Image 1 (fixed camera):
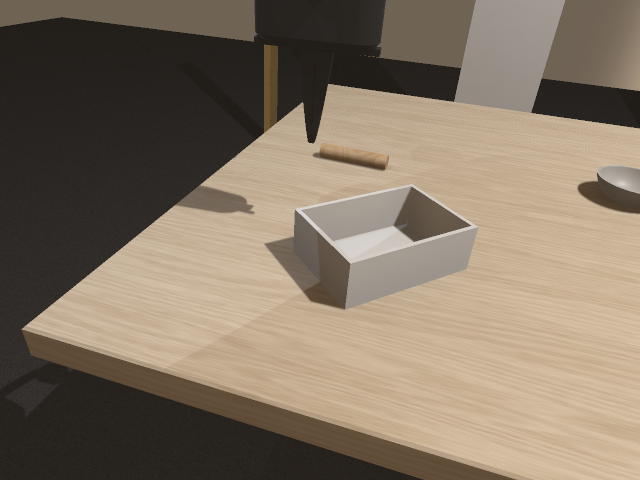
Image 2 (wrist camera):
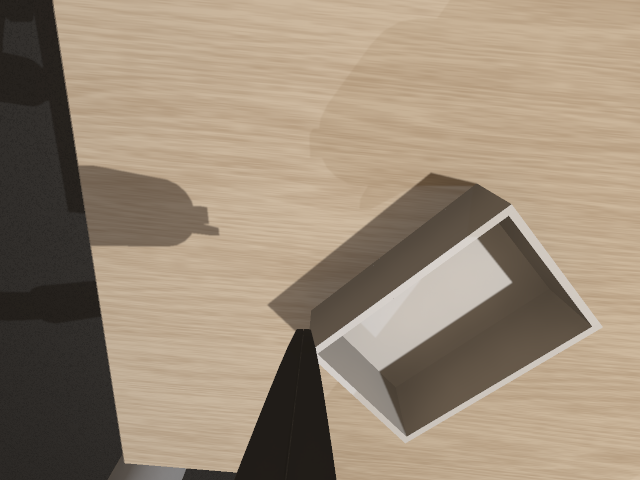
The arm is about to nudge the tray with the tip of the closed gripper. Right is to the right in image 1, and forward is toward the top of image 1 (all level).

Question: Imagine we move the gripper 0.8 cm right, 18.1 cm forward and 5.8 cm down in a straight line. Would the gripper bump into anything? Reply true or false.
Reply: false
